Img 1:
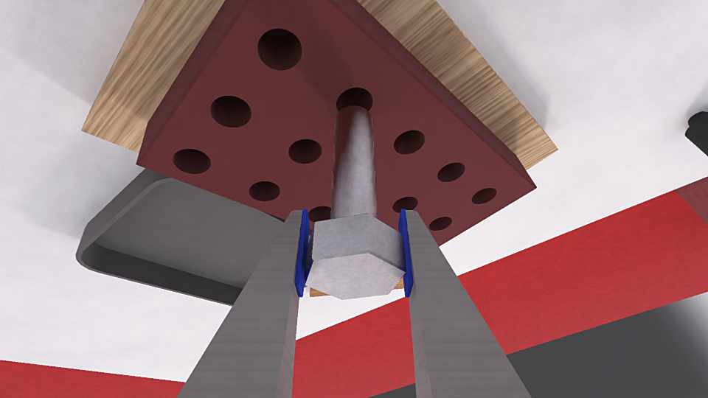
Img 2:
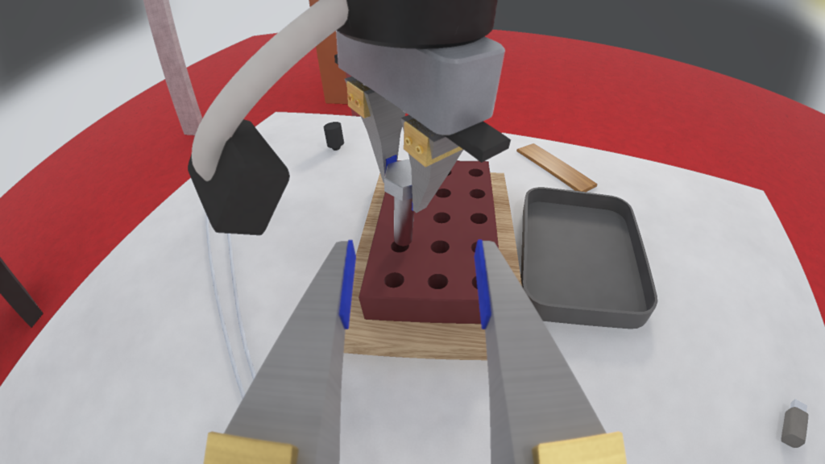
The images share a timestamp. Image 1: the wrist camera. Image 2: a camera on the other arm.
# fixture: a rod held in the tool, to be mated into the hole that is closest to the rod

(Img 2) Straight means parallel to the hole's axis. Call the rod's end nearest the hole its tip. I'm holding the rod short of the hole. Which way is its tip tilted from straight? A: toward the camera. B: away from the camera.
B
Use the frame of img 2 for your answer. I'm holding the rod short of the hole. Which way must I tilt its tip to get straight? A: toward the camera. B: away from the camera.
A
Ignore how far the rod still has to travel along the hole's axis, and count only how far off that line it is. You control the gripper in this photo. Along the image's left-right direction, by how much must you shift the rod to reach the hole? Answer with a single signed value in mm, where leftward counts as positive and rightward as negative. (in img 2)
+3 mm
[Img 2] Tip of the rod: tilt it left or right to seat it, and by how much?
Right by 5°
